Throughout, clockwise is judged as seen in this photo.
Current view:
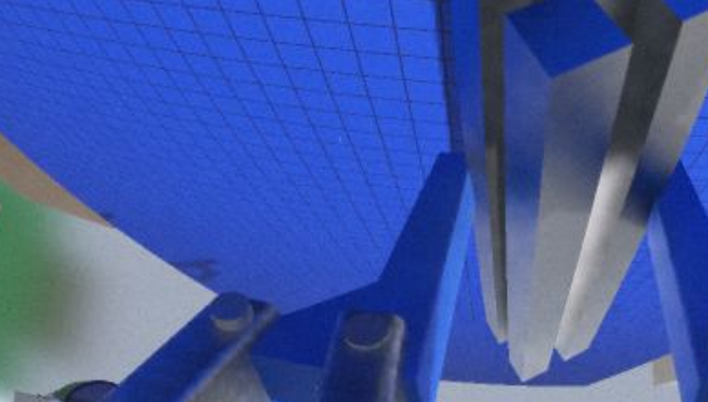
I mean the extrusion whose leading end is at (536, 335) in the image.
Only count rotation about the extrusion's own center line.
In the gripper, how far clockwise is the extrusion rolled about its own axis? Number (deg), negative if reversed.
-30
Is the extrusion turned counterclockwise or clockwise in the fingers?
Counterclockwise
